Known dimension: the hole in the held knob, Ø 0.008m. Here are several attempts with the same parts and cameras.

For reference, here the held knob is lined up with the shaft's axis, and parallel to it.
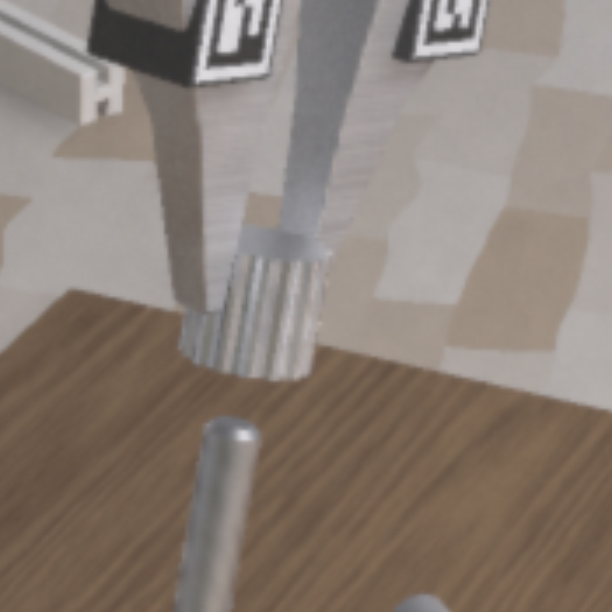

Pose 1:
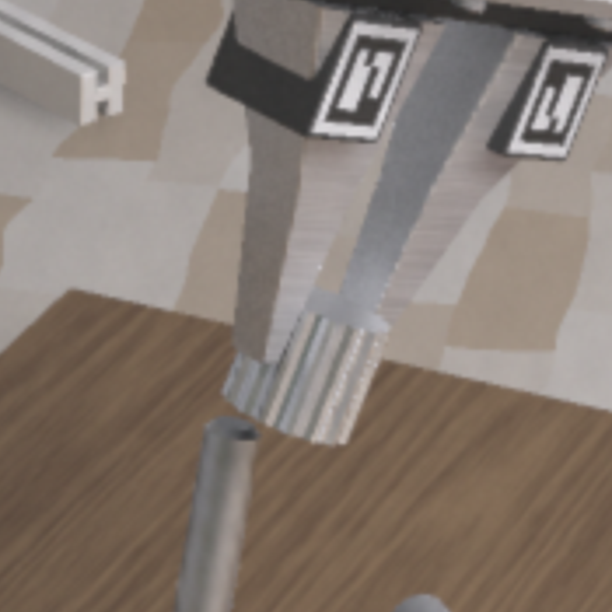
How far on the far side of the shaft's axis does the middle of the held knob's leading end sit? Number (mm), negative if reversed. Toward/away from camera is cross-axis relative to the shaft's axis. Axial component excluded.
-2
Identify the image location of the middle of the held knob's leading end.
[285, 416]
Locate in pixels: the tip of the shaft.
[234, 423]

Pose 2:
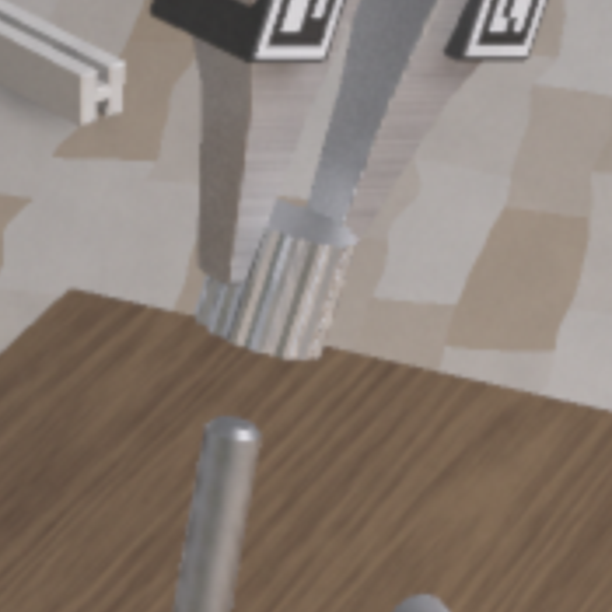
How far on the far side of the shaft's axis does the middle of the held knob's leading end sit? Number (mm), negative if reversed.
+1
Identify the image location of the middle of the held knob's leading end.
[257, 333]
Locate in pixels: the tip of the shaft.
[234, 423]

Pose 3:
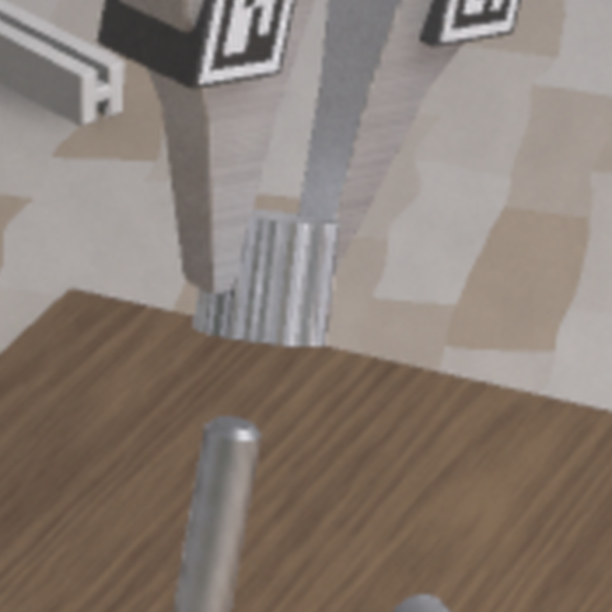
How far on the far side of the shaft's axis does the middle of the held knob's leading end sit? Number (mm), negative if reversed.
+1
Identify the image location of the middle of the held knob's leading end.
[259, 336]
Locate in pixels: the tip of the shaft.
[234, 423]

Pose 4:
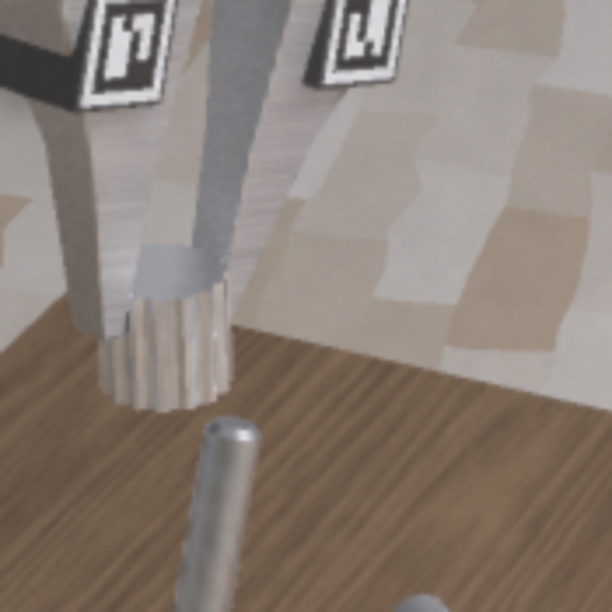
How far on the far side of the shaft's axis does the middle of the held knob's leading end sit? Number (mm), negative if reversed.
+3
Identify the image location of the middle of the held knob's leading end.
[166, 381]
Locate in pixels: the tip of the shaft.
[234, 423]

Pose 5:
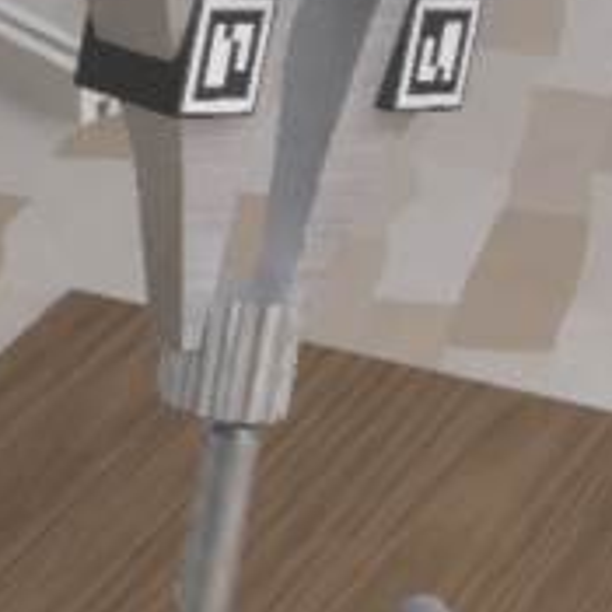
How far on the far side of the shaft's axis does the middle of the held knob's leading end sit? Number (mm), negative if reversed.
+1
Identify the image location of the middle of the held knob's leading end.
[222, 402]
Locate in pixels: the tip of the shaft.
[234, 423]
